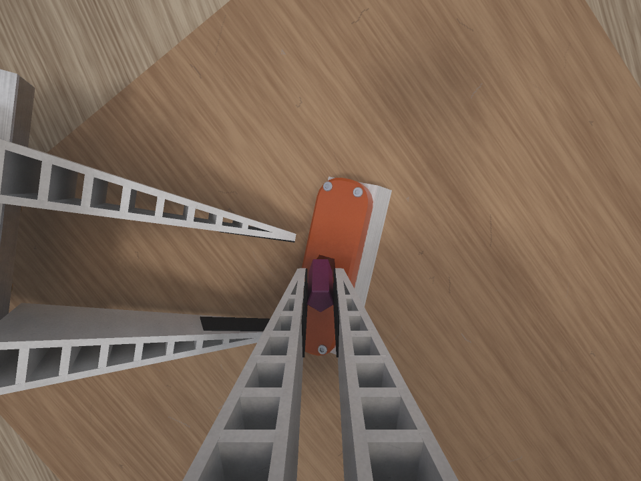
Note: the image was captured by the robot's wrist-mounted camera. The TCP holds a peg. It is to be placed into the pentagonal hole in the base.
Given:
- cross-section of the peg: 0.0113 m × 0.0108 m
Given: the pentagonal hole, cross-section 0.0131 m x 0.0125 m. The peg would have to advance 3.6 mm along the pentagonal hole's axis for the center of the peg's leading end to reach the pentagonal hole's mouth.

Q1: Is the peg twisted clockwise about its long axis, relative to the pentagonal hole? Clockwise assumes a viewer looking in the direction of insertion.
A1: no
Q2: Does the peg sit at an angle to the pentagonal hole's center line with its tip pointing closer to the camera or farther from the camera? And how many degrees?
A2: farther, 14 degrees
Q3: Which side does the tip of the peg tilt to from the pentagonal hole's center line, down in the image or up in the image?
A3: up
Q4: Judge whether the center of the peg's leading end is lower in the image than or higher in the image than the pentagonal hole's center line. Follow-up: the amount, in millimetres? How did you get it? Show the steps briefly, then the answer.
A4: Tip at (320, 267), pentagonal hole at (324, 267)
Gap along the axis ≈ 3.6 mm
Pushed straight in, it lands at (323, 266)
Its miss has a component of 1.3 px up in the image
Scale that way ≈ 2.05 px/mm
Offset = 1.3 / 2.05 = 0.6 mm
Answer: higher, 0.6 mm
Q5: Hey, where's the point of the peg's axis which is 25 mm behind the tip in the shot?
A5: (320, 297)
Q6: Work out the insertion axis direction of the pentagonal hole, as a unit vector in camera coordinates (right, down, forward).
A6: [0.37, -0.02, 0.93]
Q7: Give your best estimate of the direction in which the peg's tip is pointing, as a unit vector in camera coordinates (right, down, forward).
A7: [0.00, -0.42, 0.91]
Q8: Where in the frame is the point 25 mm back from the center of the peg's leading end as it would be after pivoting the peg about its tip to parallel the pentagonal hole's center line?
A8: (297, 273)
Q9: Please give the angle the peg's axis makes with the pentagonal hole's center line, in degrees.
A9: 32 degrees
